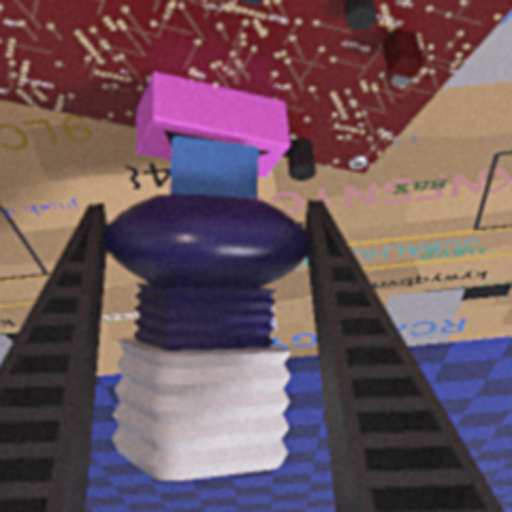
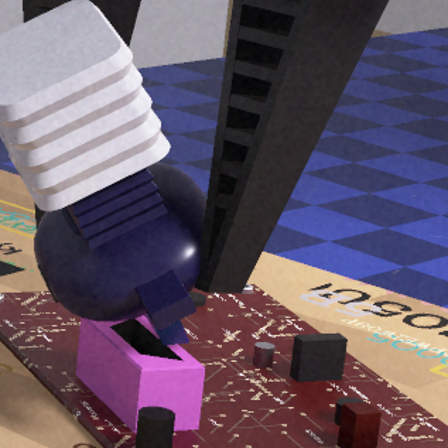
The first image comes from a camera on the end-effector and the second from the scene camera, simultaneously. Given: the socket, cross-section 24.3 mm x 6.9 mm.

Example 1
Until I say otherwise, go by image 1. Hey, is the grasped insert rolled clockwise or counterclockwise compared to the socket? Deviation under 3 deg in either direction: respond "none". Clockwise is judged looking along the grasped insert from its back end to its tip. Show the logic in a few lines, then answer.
Across its tip, its midline runs from [171, 137] to [250, 146]
Matched to the socket, that would run from [169, 138] to [252, 146]
So it's rolled about 7° clockwise
=> clockwise
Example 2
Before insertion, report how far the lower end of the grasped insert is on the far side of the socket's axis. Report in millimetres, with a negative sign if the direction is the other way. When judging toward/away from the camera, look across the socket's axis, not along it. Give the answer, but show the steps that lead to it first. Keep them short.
Image 1: tip at [212, 142], socket at [213, 150]
Image 2: tip at [163, 323], socket at [141, 339]
Let g be the gap along the axis, d the offset away from image 1's camera, and s the offset to the right in image 1
s ≈ -0.1 mm
In image 1 it looks -1.6 mm out along the axis: 0.79 g + 0.61 d = -1.6
In image 2 it looks 3.5 mm out along the axis: 0.95 g - 0.24 d - 0.22 s = 3.5
Solving: g = 2.3 mm, d = -5.5 mm
=> -5.5
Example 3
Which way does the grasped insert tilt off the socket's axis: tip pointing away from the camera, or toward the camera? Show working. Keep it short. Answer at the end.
If it were straight, the grasped insert would be seen about 52° from end-on
It's seen about 82° from end-on
Its back end leans 82 - 52 = 30° away from the camera, so its tip points toward the camera
=> toward
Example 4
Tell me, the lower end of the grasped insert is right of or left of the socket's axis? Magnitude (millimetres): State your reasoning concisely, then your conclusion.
Tip at [212, 142], socket at [213, 150]
Gap along the axis ≈ 2.2 mm
Pushed straight in, it lands at [211, 133]
Its miss has a component of 0.4 px left
Scale that way ≈ 4.79 px/mm
Offset = 0.4 / 4.79 = 0.1 mm
=> 0.1 mm left
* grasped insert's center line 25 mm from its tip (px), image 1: [206, 265]
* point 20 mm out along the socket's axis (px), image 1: [217, 231]
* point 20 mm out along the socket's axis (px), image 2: [152, 237]
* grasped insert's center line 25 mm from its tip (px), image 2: [117, 219]
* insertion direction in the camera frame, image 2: [-0.08, 0.95, 0.30]
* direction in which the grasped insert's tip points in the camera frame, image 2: [0.36, 0.77, 0.53]
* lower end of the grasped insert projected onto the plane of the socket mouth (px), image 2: [162, 334]
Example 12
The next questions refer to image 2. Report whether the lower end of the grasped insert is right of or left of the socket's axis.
right
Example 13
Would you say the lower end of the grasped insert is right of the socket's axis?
yes
